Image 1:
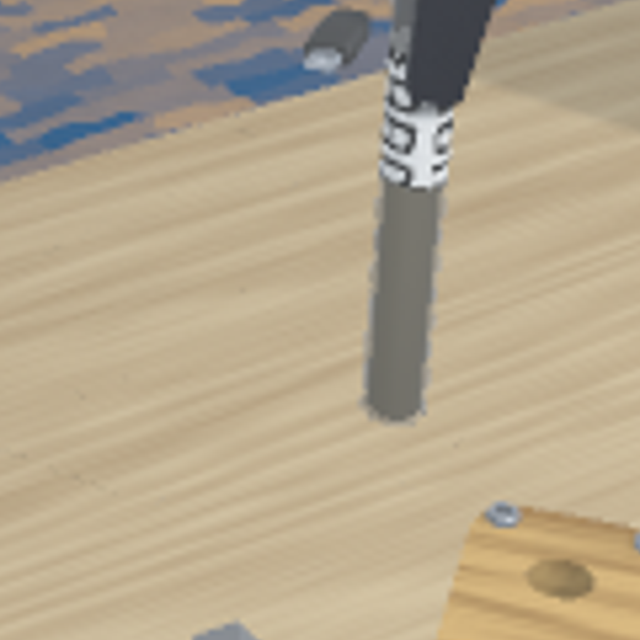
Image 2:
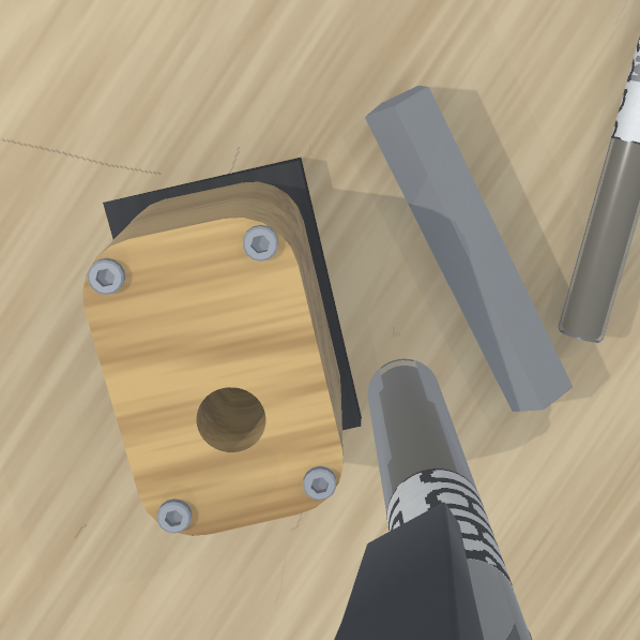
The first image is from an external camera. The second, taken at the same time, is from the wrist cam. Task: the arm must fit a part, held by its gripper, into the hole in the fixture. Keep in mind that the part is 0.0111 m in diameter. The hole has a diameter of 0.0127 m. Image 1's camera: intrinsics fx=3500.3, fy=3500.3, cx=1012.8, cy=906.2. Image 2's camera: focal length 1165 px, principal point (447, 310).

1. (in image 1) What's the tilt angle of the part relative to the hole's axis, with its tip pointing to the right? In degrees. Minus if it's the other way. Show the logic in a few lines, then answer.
Tip at (392, 411)
50 mm back along its center line: (415, 153)
If it were straight, that would be at (420, 154)
The difference has a component of 5.7 px to the left
At about 6.19 px/mm, that's 5.7 / 6.19 = 0.9 mm
Its tail end leans asin(0.9 / 50) = 1° that way, so its tip points to the right
So: 1
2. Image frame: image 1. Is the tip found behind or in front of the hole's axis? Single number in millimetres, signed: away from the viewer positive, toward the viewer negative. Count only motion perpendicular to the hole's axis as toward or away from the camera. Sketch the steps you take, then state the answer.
Image 1: tip at (392, 411), hole at (560, 578)
Image 2: tip at (403, 391), hole at (231, 420)
Let g be the gap along the axis, d the offset away from image 1's camera, and s the offset to the right in image 1
s ≈ -33.0 mm
In image 1 it looks 24.0 mm out along the axis: 0.82 g + 0.57 d + 0.02 s = 24.0
In image 2 it looks -10.0 mm out along the axis: 0.34 g + 0.8 d + 0.5 s = -10.0
Solving: g = 34.7 mm, d = -6.6 mm
So: -6.6
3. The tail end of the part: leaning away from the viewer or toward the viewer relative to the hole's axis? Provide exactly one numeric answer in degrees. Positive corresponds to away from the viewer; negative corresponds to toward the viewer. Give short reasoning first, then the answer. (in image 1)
If it were straight, the part would be seen about 58° from end-on
It's seen about 58° from end-on
Its tail end leans 58 - 58 = 0°
So: 0
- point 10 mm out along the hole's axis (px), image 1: (567, 533)
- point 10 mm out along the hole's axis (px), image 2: (226, 438)
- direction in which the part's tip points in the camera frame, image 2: [-0.12, -0.24, 0.96]
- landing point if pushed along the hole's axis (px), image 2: (391, 333)
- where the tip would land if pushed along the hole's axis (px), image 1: (375, 573)
